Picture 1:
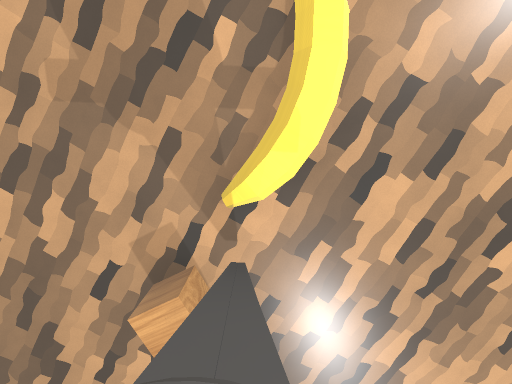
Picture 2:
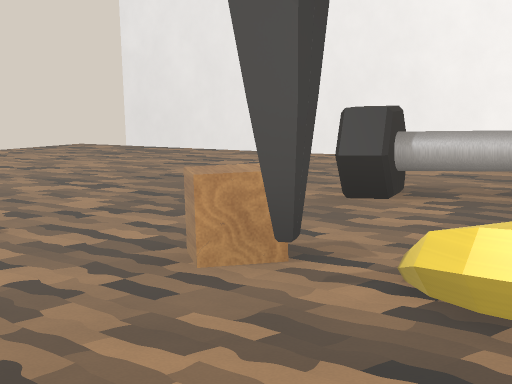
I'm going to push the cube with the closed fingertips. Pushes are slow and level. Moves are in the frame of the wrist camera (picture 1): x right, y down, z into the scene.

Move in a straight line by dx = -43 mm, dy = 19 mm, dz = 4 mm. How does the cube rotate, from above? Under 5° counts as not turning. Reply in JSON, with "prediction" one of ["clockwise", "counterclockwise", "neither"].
{"prediction": "counterclockwise"}
